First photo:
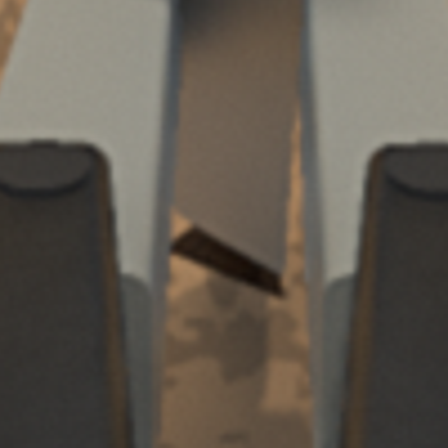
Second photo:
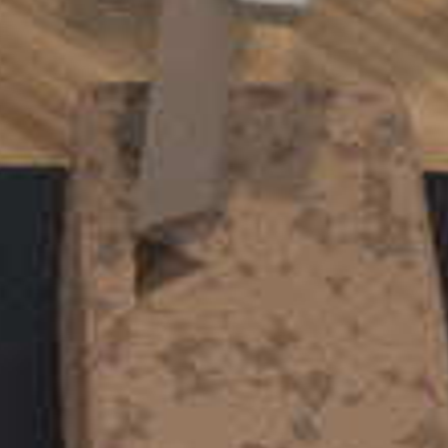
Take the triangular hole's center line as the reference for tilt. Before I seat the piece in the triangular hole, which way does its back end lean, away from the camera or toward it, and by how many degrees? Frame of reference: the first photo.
Away from the camera, by 2.9 degrees.
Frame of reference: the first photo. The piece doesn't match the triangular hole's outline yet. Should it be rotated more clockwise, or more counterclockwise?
It should be rotated more counterclockwise.
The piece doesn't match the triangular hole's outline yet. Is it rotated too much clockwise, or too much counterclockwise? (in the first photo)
It's rotated too much clockwise.
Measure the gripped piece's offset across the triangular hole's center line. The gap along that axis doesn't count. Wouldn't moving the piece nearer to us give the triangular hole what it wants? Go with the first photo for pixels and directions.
No
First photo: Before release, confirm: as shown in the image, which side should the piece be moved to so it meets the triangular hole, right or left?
Left
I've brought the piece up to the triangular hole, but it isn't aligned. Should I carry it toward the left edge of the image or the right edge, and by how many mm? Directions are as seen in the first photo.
The left edge, 0.7 mm
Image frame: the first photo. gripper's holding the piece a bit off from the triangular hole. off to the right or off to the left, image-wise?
to the right
